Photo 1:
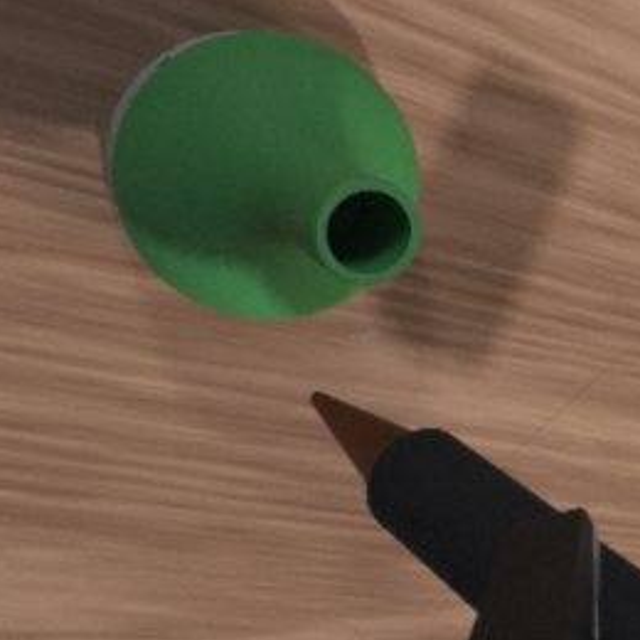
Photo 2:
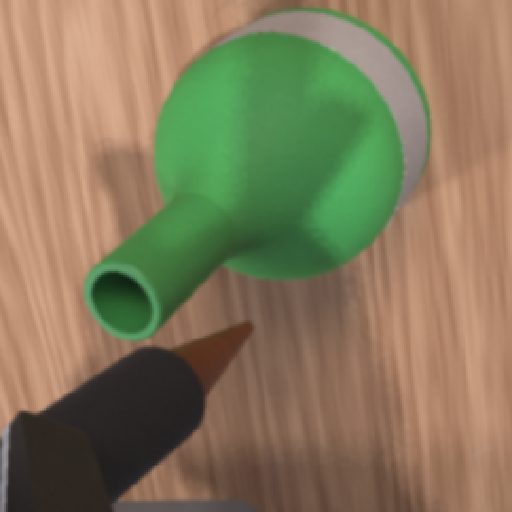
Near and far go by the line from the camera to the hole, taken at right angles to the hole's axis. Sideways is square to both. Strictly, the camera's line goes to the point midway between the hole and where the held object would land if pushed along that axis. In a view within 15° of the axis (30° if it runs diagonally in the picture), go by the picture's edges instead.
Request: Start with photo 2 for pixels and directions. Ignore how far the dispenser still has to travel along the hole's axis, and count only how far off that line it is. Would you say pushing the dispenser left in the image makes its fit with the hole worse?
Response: No
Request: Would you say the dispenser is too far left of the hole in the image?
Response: No
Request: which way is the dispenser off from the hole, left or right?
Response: right
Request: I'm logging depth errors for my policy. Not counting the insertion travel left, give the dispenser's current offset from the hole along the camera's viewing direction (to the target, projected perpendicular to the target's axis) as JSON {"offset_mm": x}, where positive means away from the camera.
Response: {"offset_mm": -17}
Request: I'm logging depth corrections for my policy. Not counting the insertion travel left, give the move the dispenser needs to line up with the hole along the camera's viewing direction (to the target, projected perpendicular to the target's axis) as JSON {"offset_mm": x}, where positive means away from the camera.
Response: {"offset_mm": 17}
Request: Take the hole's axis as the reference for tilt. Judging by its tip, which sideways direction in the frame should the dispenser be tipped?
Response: Left
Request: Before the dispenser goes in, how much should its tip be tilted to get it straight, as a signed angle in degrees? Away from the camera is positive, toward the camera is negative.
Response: -9.3°
